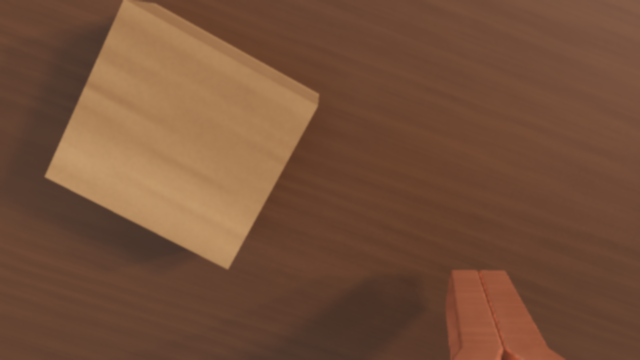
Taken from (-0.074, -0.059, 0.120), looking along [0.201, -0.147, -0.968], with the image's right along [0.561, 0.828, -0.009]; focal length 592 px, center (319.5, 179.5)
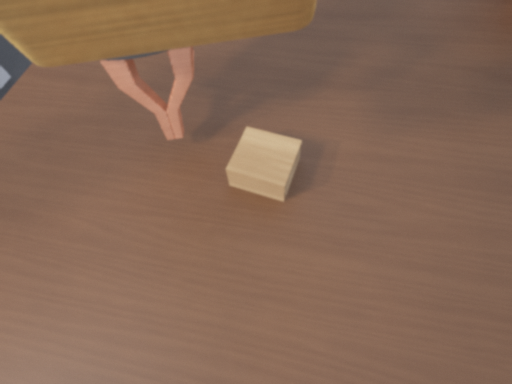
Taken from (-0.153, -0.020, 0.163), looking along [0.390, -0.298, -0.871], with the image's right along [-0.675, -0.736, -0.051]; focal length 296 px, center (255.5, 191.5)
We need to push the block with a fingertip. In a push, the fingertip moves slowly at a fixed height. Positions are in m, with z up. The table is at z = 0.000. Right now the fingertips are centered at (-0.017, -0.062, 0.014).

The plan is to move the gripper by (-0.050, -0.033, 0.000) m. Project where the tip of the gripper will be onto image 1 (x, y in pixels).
(179, 173)

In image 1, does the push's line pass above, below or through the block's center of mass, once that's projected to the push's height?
Below it

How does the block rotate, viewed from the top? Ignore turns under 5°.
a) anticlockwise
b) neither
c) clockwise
c
